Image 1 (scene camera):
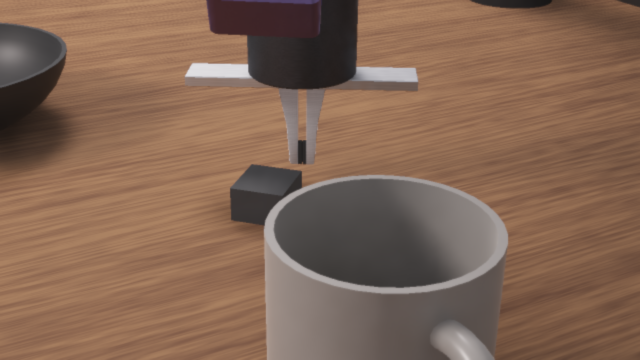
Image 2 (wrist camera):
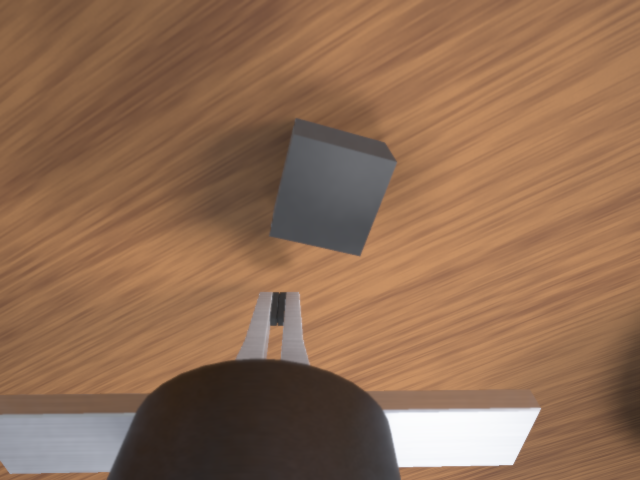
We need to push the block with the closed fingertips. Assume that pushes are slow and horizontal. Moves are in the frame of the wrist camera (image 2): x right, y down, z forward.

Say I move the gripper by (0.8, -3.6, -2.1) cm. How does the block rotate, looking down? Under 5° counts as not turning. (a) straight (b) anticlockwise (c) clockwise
c

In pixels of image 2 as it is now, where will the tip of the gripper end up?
(299, 190)

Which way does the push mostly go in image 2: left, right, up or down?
up
